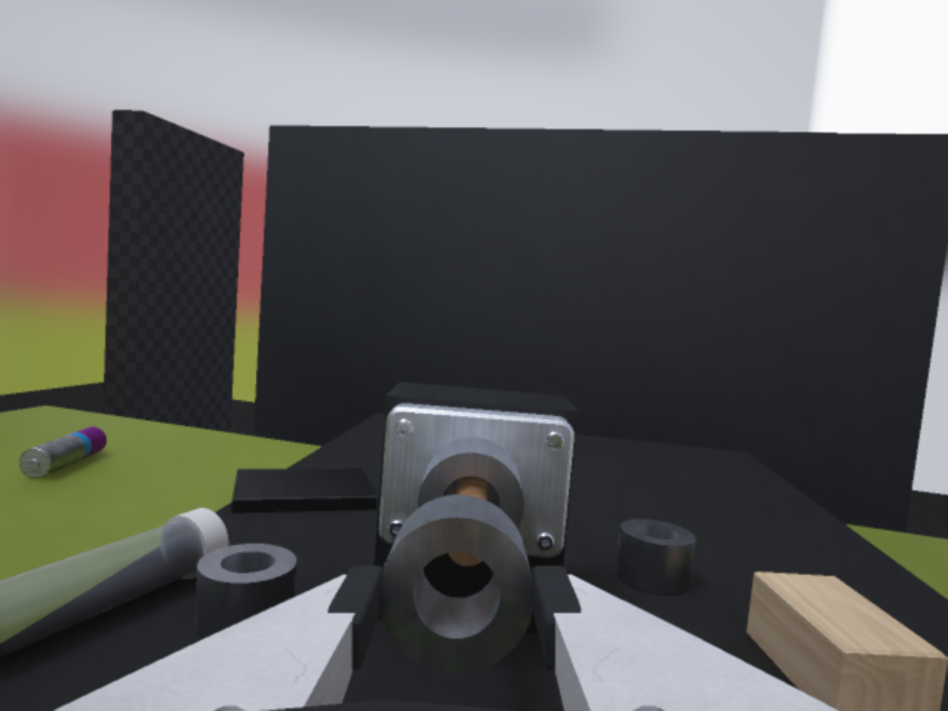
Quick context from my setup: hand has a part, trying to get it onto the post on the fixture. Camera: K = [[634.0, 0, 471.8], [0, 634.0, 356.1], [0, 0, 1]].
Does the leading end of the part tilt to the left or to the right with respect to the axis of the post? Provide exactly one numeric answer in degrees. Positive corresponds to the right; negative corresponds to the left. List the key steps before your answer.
Leading end at (458, 561)
10 mm back along its center line: (457, 578)
If it were straight, that would be at (456, 582)
The difference has a component of 0.8 px to the right
At about 5.39 px/mm, that's 0.8 / 5.39 = 0.1 mm
Its tail end leans asin(0.1 / 10) = 1° that way, so its leading end points to the left
=> -1
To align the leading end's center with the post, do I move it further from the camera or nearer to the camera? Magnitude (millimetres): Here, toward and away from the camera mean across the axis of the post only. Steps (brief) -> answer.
Leading end at (458, 561), post at (467, 546)
Gap along the axis ≈ 5.3 mm
Pushed straight on, it lands at (460, 550)
Its miss has a component of 4.9 px further from the camera
Scale that way ≈ 4.63 px/mm
Offset = 4.9 / 4.63 = 1.1 mm
=> 1.1 mm nearer
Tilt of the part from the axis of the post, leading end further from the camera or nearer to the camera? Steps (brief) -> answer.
Leading end at (458, 561)
10 mm back along its center line: (457, 578)
If it were straight, that would be at (456, 582)
The difference has a component of 4.5 px nearer to the camera
At about 5.2 px/mm, that's 4.5 / 5.2 = 0.9 mm
Its tail end leans asin(0.9 / 10) = 5° that way, so its leading end points further from the camera
=> further
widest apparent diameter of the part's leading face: 133 px
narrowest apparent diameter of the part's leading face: 132 px
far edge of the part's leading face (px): (452, 627)
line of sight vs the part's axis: 18°
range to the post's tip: 13.9 cm
